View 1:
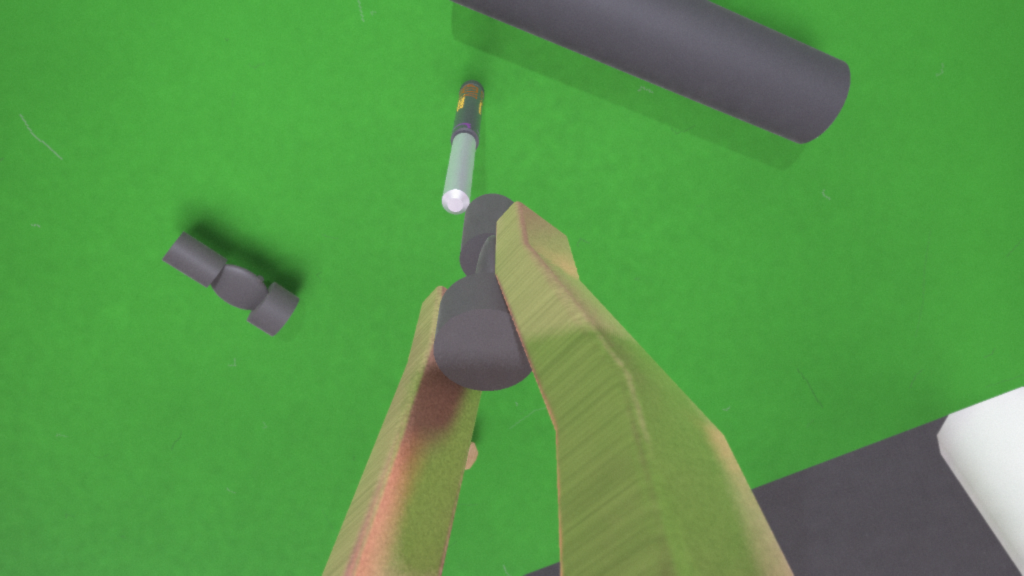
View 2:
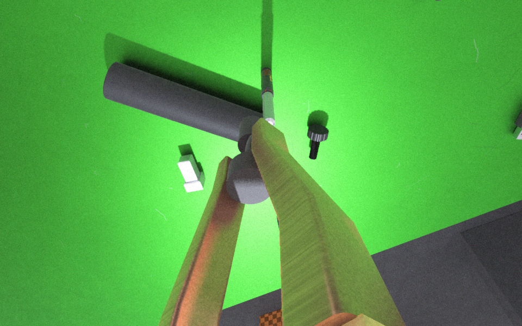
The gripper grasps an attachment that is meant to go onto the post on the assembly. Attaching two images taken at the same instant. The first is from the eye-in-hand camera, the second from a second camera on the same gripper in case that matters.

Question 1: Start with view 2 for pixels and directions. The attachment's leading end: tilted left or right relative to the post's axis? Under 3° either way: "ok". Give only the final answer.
ok

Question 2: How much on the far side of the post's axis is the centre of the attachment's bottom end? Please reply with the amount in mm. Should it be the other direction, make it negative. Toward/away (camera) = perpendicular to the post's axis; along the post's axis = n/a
-1.5

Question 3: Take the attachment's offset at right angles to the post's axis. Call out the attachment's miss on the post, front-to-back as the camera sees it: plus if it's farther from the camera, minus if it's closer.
-1.5 mm
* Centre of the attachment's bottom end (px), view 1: [492, 218]
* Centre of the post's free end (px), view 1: [455, 204]
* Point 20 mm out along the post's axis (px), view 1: [449, 242]
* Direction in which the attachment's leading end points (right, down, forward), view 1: [0.00, -0.56, 0.83]
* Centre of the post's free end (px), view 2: [269, 124]
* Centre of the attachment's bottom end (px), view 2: [252, 126]
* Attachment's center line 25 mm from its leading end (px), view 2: [251, 149]
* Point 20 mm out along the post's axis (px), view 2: [270, 141]
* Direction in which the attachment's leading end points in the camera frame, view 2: [0.00, -0.56, 0.83]
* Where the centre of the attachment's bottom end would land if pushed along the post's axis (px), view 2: [252, 122]
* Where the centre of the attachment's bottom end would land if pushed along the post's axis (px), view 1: [493, 209]

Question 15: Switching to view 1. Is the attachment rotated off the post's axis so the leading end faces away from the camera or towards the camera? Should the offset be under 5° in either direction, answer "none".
none
